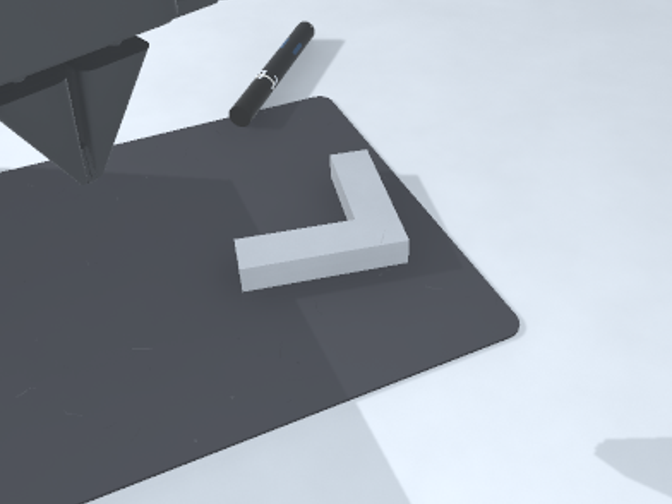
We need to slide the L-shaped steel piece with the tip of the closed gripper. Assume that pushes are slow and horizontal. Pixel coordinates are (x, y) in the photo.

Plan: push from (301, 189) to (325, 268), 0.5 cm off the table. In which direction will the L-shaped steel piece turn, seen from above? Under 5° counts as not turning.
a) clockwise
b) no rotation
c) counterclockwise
c
